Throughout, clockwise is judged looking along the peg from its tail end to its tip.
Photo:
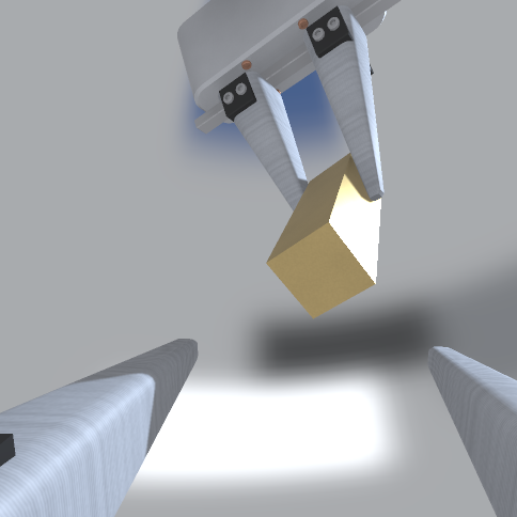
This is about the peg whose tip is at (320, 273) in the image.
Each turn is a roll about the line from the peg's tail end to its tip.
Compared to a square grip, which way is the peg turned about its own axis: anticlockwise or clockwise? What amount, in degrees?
Clockwise, 5.4 deg
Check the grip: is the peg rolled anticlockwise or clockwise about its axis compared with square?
Clockwise
